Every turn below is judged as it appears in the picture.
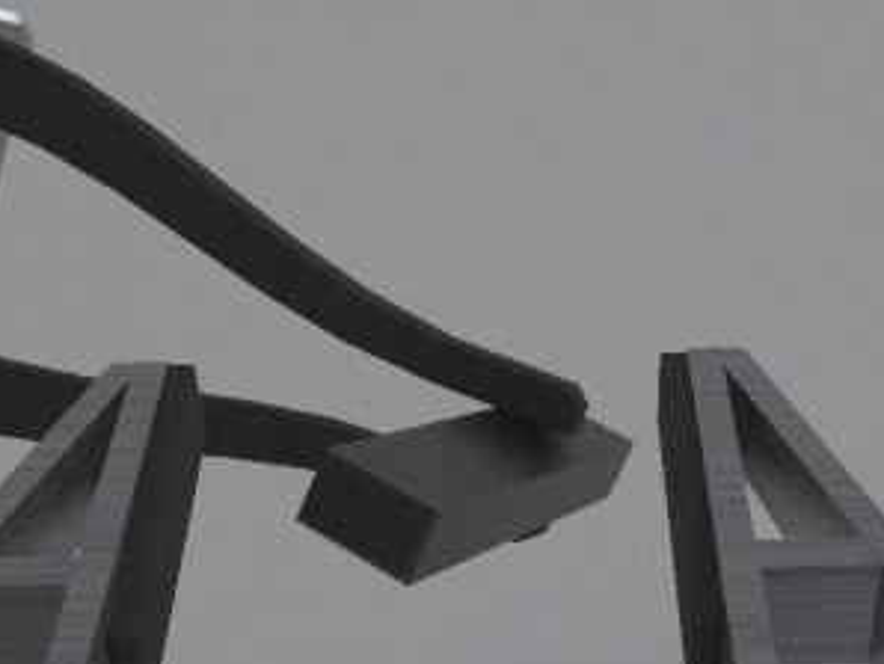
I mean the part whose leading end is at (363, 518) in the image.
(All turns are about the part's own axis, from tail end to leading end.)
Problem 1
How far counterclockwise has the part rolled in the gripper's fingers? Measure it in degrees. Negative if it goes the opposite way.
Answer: -7
